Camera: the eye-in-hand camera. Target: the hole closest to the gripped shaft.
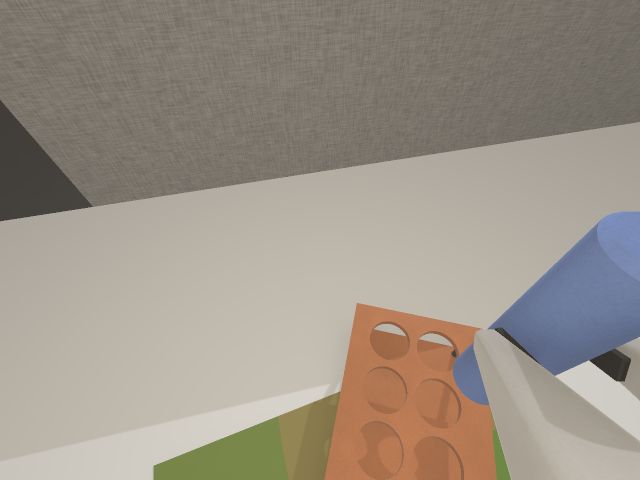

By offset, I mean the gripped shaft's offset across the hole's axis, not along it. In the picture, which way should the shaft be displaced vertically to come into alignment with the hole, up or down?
Up

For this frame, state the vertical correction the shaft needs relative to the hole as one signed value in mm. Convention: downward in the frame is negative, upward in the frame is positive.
+1 mm

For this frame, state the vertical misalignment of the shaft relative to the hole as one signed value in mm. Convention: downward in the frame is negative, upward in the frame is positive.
-1 mm
